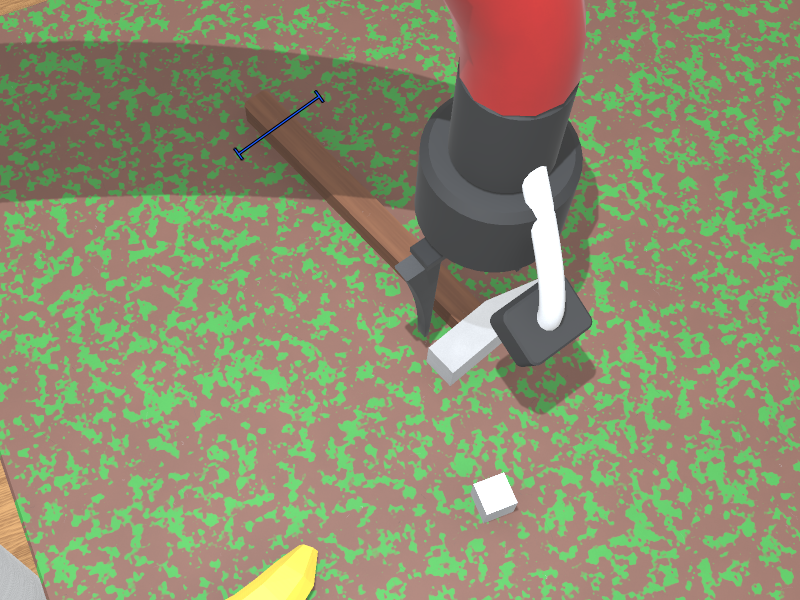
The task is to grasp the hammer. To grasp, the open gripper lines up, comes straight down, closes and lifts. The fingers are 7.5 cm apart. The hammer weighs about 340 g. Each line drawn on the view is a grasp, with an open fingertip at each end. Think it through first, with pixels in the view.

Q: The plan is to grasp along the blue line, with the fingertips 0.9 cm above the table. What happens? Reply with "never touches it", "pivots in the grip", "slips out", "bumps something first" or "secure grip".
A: Open fingertips: (238, 153) and (319, 96)
Way in: clear.
The fingers overlap it by 0.8 cm from their tips.
Width at the pads: 2.0 cm
Once gripped, the pads press on it head-on.
Weight: about 340 g
Center of mass: (461, 314), 19.5 cm horizontally from the middle of where it's gripped
That's more twist than the pads can resist.
Answer: pivots in the grip
